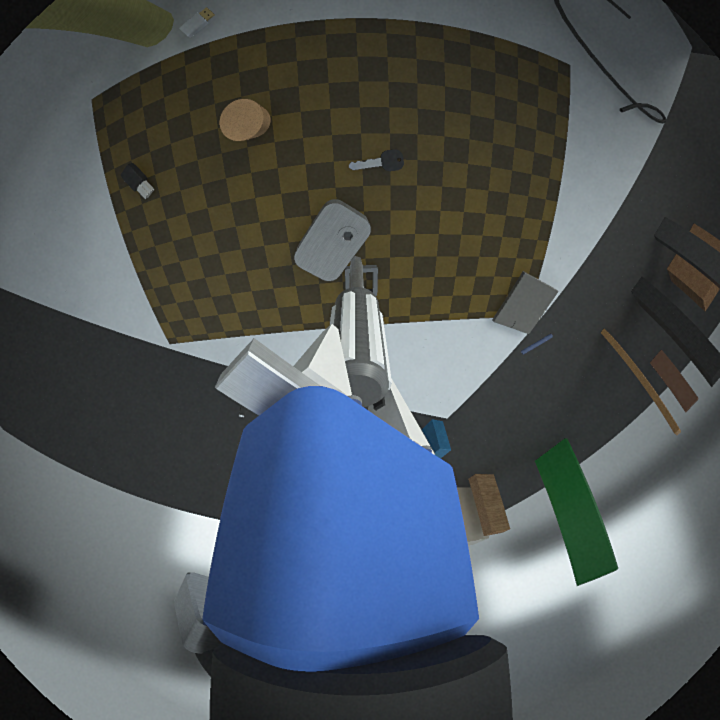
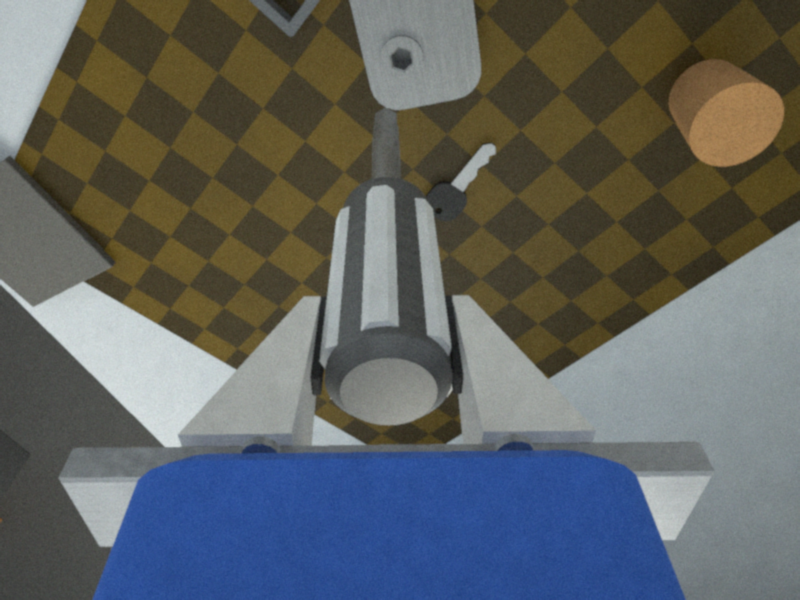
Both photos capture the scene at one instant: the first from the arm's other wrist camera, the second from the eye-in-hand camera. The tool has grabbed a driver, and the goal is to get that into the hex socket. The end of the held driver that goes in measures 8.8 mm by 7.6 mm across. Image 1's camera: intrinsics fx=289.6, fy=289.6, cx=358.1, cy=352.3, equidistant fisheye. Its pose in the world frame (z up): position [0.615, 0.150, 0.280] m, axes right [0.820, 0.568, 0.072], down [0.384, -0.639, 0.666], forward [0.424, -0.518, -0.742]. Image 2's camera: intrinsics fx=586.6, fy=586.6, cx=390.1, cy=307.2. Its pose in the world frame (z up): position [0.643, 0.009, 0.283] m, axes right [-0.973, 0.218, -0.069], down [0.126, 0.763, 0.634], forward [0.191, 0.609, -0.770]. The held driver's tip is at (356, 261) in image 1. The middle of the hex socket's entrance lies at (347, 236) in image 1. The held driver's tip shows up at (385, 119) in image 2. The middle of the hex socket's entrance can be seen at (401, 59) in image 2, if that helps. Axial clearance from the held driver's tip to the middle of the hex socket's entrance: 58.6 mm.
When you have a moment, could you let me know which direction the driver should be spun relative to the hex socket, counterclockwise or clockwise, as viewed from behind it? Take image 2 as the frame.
Counterclockwise
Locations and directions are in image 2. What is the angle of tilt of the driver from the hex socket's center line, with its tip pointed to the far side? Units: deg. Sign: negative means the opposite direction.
+1
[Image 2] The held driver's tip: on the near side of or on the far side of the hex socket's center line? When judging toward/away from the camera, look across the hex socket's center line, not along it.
Far side
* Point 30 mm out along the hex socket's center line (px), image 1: (349, 247)
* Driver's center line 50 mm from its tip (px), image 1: (356, 290)
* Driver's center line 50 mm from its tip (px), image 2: (386, 184)
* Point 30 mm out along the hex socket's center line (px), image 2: (397, 83)
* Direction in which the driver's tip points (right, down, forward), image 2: [-0.01, -0.63, 0.78]
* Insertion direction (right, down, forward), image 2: [0.07, -0.63, 0.77]
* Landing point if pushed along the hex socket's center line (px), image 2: (395, 66)
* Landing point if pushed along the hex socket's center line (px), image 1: (352, 236)
